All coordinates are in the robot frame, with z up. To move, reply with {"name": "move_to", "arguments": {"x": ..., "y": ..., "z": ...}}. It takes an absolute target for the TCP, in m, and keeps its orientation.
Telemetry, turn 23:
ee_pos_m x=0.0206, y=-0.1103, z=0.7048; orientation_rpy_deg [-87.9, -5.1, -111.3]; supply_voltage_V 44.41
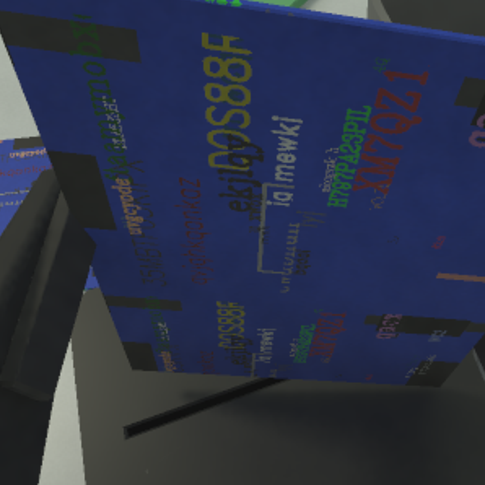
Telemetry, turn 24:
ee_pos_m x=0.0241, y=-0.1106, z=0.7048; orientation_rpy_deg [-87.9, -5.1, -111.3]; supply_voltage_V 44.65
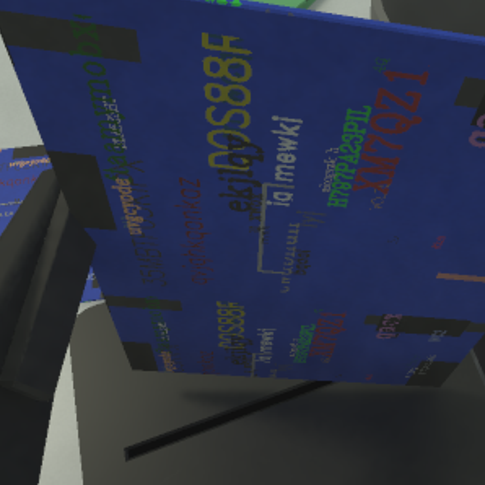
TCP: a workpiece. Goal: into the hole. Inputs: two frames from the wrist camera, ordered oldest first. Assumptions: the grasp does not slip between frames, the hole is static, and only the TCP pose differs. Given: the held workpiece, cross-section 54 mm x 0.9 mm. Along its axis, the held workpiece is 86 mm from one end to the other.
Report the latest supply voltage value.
44.65 V
